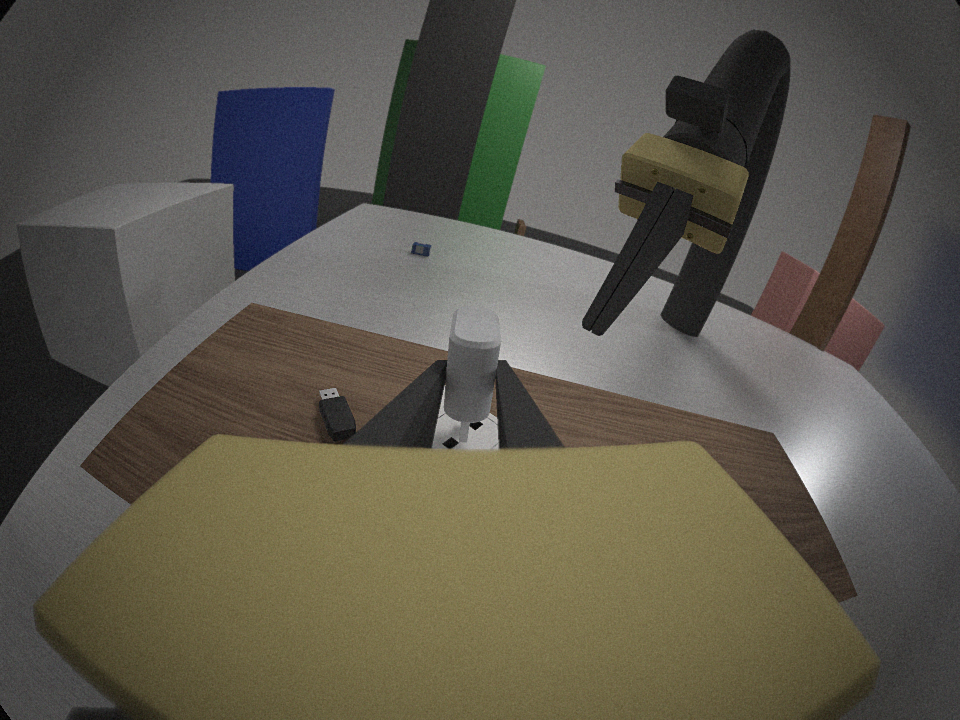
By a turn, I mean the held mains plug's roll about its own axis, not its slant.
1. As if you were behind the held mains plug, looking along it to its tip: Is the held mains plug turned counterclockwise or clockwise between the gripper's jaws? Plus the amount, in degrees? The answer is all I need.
counterclockwise, 1°
